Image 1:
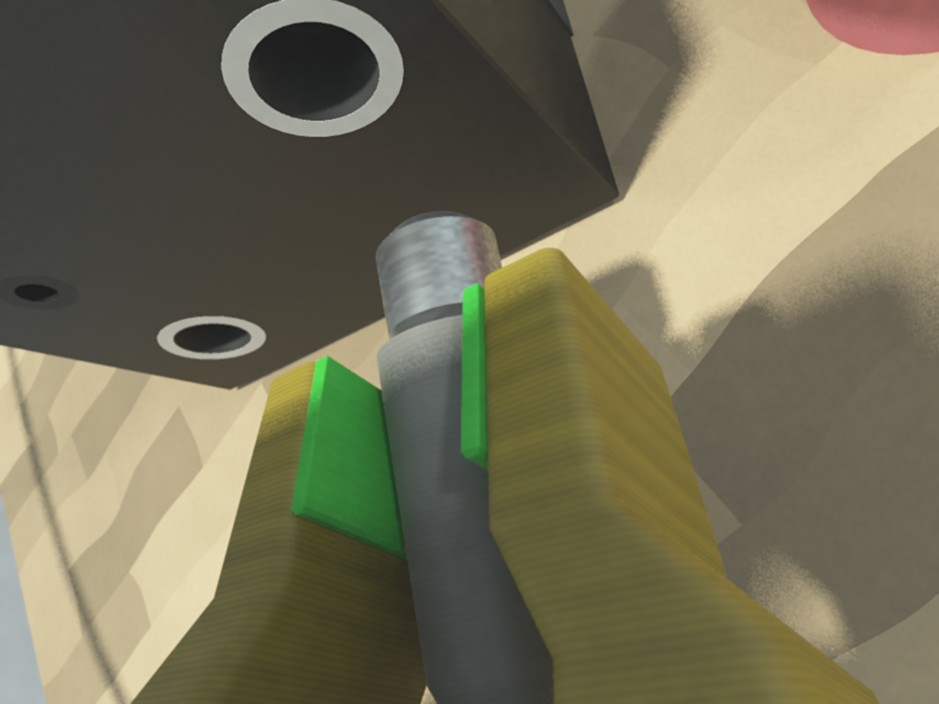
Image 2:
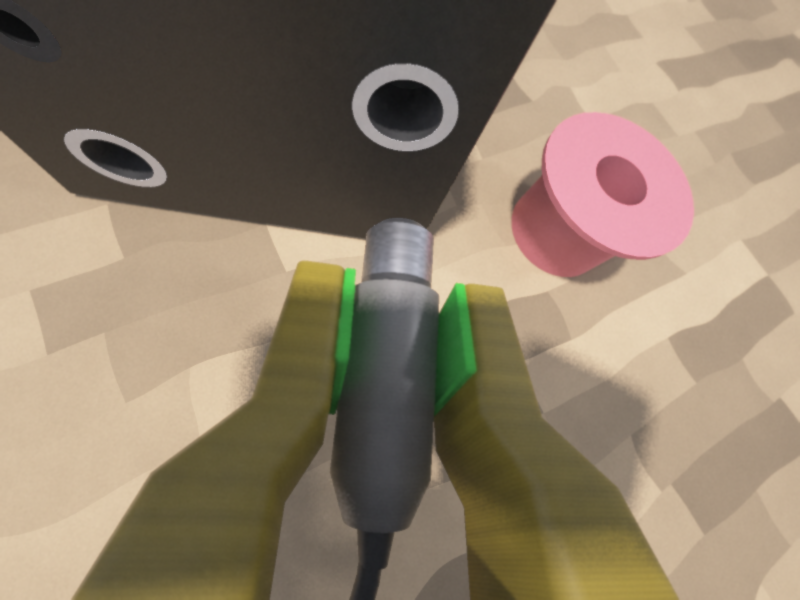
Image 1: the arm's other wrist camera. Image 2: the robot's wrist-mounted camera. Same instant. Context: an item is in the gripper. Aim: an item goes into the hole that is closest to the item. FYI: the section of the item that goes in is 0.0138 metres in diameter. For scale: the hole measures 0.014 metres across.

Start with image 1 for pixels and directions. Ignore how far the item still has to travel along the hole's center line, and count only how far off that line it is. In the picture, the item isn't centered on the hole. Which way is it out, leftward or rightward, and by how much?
Rightward, 10 mm
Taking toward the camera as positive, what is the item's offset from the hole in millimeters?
-9 mm
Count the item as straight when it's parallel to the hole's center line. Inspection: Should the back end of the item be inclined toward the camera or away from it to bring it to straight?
The back end should be inclined 2° toward the camera.
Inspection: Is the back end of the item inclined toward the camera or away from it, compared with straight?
The back end is inclined 2° away from the camera.
